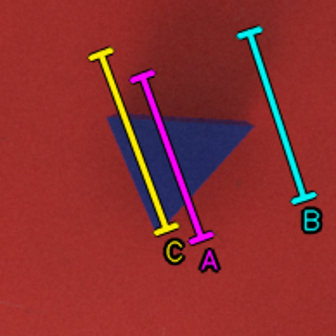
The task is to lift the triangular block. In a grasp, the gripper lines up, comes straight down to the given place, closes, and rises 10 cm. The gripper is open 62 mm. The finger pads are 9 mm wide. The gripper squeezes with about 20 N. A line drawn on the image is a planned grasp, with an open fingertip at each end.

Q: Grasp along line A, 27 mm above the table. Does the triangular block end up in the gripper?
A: Yes
